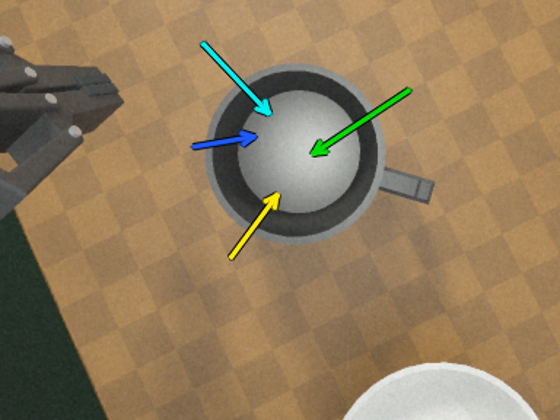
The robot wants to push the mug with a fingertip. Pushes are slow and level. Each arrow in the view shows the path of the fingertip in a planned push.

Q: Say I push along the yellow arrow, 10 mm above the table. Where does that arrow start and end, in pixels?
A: From [231, 257] to [276, 195]

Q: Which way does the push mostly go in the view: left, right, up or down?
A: up

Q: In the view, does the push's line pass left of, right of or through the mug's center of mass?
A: Through it

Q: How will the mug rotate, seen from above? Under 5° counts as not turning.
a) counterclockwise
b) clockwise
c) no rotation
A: c
